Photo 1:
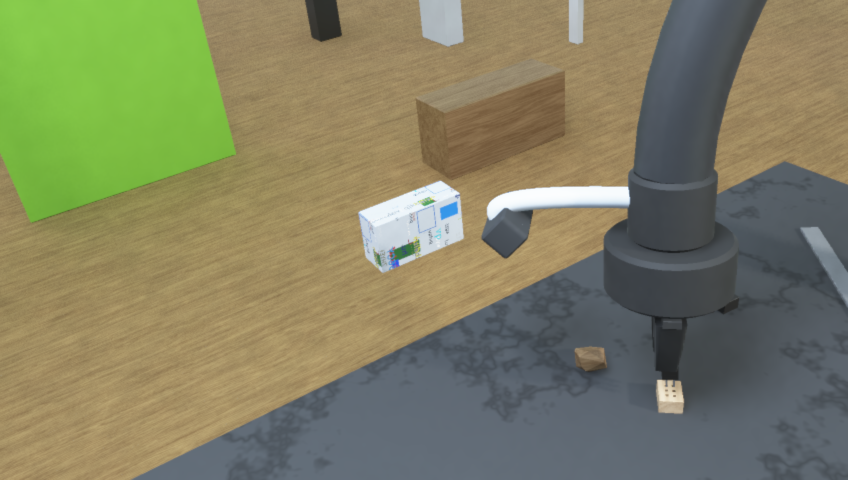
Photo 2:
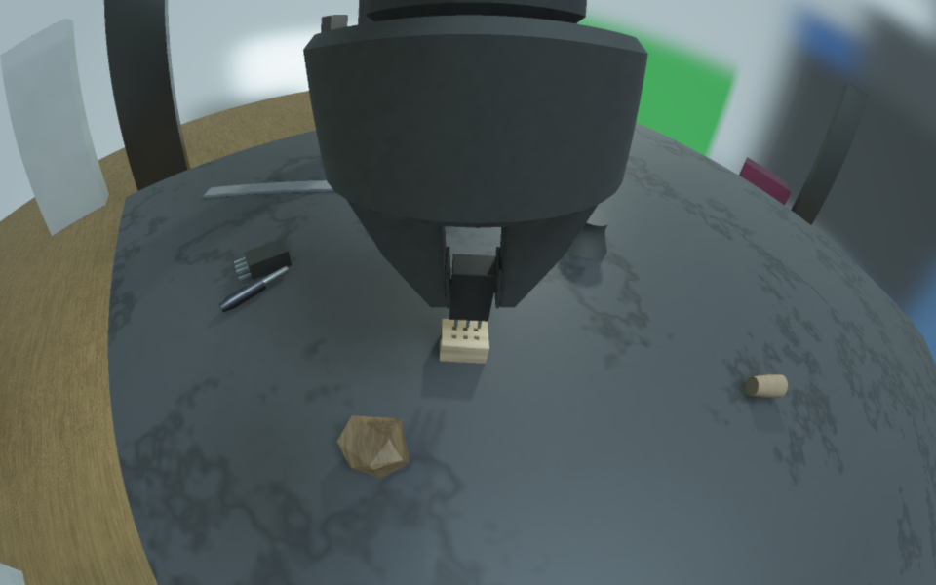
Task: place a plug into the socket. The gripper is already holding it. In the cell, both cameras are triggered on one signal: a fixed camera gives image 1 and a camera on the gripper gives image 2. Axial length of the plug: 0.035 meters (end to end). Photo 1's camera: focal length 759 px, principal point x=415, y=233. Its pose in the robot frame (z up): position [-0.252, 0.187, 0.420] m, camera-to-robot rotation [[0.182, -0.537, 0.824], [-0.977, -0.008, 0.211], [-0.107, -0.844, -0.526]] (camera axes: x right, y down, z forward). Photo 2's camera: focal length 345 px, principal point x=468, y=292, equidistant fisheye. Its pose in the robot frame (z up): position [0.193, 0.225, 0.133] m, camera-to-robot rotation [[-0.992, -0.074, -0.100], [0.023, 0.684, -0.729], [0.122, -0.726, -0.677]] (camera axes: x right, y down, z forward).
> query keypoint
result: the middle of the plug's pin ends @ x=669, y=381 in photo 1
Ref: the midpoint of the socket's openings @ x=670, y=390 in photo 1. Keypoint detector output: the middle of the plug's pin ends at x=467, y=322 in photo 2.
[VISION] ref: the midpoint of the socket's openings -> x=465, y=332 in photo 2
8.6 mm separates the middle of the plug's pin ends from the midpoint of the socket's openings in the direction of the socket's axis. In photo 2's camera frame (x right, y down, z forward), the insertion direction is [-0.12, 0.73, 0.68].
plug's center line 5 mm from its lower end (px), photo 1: x=669, y=376
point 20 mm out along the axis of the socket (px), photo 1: x=672, y=370
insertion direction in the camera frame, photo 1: [0.11, 0.84, 0.53]
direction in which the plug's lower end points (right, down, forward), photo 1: [0.18, 0.86, 0.47]
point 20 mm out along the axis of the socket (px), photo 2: x=470, y=302
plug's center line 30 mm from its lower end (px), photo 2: x=473, y=274
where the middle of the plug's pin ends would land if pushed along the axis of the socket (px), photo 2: x=465, y=334
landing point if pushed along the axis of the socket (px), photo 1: x=668, y=390

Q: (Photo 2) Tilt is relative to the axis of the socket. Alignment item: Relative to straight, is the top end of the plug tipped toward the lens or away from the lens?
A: The top end is tipped 4.9° toward the lens.

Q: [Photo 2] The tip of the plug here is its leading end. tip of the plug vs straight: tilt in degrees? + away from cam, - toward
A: +4.9°

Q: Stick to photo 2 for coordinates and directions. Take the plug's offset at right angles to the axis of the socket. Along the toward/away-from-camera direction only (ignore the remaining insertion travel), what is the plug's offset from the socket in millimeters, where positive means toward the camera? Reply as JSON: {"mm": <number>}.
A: {"mm": 0.9}

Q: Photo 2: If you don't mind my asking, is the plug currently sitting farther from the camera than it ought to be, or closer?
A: closer

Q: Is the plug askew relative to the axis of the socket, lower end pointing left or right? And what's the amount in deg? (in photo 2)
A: right, 1.8°

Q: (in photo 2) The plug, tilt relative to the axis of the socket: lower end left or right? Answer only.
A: right

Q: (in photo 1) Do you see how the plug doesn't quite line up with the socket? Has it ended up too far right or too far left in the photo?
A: It's ended up too far left.

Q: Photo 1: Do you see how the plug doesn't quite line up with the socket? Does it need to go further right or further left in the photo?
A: It needs to go further right.
